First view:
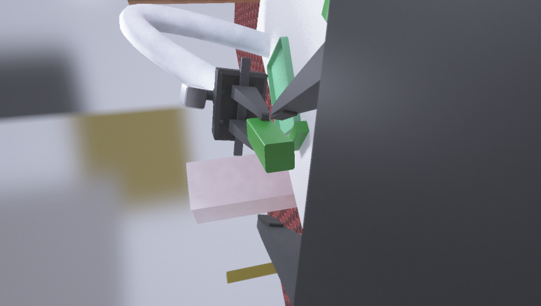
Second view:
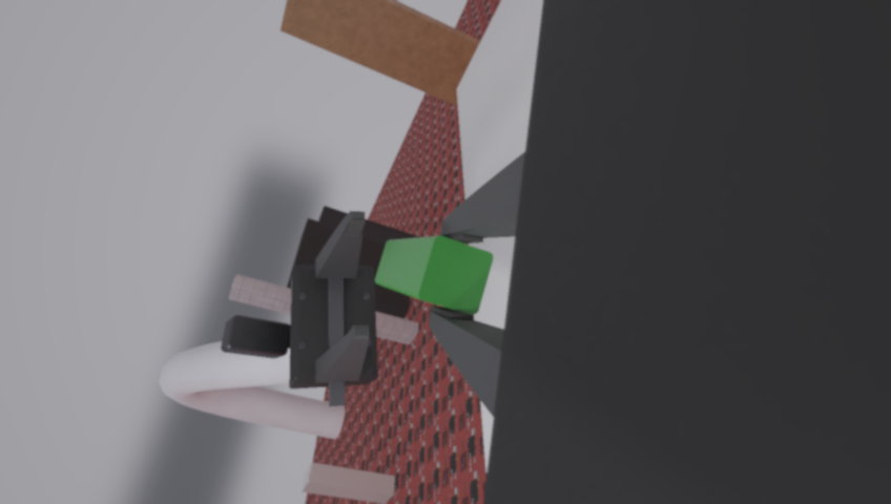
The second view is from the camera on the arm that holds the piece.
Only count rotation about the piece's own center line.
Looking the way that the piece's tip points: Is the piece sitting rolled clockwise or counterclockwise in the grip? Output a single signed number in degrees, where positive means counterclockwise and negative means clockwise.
-9

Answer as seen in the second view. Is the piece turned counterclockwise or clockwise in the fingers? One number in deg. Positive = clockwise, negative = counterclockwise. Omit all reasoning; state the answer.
+9
